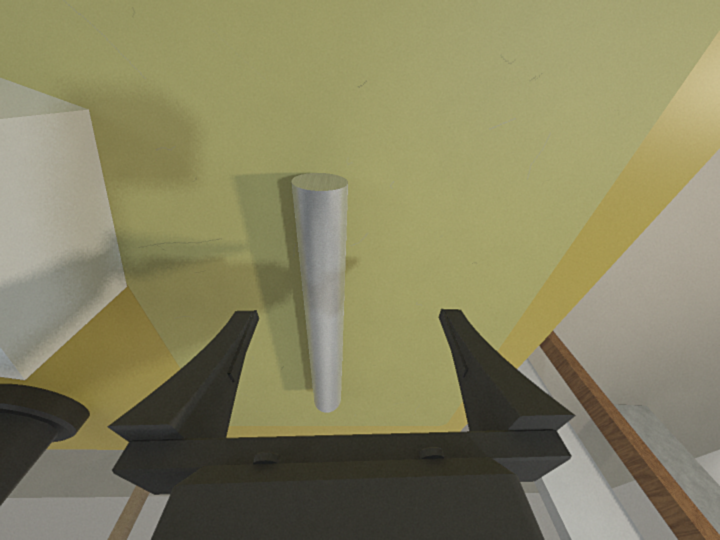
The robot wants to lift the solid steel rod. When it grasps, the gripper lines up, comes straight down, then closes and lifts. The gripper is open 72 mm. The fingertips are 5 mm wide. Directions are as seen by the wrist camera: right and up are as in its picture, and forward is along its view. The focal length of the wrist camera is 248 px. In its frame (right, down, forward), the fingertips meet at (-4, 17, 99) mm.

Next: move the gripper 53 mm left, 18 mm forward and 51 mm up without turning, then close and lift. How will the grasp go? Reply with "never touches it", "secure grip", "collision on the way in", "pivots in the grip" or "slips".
collision on the way in
